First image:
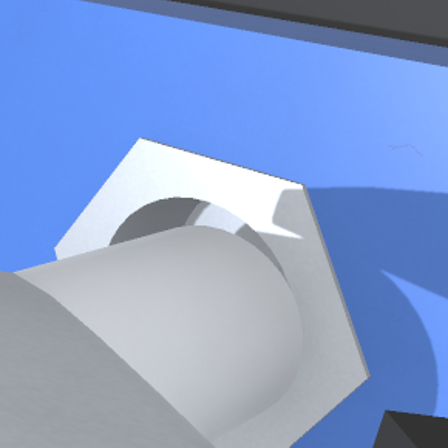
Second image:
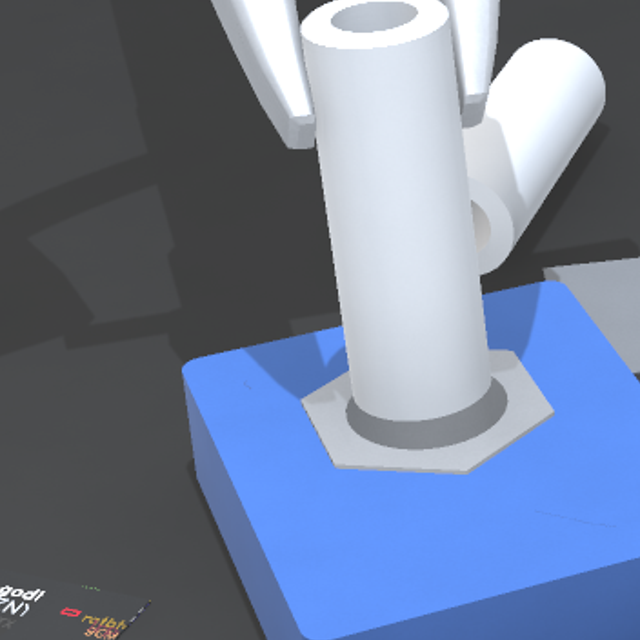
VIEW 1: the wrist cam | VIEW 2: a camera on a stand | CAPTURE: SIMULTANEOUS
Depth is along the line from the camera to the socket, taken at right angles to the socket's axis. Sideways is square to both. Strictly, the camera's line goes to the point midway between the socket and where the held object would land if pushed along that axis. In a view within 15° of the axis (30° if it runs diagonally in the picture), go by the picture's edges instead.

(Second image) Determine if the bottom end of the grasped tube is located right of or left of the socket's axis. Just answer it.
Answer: left

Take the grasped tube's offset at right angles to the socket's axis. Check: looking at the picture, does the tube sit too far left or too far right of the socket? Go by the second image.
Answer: Too far left

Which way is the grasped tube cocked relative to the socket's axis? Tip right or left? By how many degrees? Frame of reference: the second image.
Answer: 2° right

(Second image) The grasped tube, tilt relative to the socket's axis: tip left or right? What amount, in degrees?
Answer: 2° right

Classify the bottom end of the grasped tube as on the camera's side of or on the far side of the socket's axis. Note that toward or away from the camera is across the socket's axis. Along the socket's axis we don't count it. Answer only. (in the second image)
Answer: far side

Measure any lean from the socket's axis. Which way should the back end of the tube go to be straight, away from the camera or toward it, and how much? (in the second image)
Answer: Toward the camera, 2 degrees.

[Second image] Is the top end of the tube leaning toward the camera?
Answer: No

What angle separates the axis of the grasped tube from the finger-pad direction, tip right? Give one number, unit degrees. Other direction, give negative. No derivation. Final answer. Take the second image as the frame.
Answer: 3

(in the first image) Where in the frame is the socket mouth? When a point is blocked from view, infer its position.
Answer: [191, 305]

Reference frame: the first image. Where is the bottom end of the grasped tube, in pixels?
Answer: [206, 321]

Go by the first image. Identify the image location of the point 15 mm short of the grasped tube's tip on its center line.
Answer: [161, 340]

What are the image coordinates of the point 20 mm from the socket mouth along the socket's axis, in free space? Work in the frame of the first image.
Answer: [124, 329]

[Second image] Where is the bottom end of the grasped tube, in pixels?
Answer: [422, 385]

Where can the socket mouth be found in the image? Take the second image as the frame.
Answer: [427, 405]

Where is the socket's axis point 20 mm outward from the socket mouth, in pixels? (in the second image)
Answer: [420, 332]

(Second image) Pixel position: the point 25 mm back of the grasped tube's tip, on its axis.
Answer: [410, 292]

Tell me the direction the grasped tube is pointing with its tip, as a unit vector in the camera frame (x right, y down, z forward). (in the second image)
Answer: [0.05, 0.91, 0.42]

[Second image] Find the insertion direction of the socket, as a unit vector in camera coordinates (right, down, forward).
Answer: [0.01, 0.89, 0.45]

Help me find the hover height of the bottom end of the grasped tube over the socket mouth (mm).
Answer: 2.6

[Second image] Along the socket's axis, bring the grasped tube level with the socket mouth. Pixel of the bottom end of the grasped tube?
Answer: [423, 395]

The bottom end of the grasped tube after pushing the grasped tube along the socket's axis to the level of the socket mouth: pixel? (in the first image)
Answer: [214, 318]

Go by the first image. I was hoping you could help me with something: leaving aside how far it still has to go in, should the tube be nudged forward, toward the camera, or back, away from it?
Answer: back
